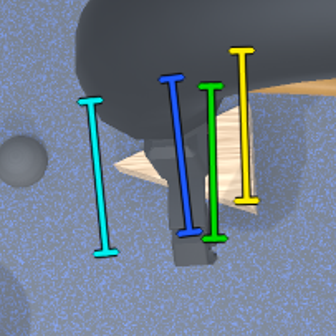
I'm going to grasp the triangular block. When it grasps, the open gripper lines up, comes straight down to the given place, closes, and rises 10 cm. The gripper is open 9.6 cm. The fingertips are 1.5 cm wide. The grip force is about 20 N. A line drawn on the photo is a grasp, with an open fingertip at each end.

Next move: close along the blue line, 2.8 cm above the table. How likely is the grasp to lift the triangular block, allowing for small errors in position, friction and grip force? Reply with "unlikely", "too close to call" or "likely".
unlikely
